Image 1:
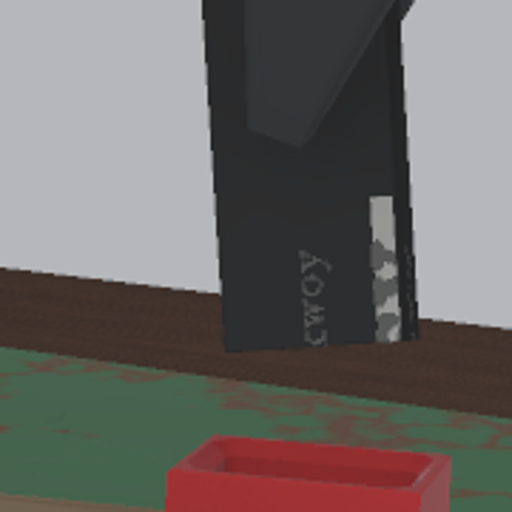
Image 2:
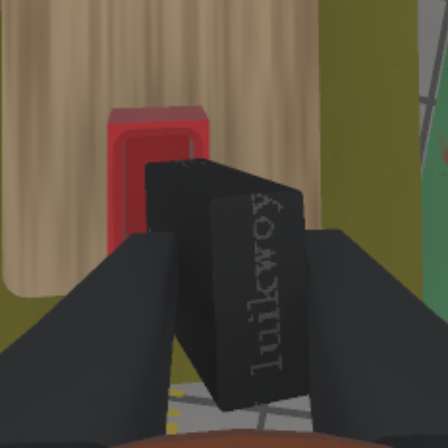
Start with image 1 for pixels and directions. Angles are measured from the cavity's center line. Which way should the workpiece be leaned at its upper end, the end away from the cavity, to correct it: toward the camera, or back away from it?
Toward the camera

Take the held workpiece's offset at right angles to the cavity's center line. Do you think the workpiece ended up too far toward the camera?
No

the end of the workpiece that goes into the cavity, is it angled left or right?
right

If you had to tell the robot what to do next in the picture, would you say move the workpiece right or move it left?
I'd say move it left.

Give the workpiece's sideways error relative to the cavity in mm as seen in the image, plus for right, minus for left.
+0.9 mm

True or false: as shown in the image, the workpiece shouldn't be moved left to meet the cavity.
False
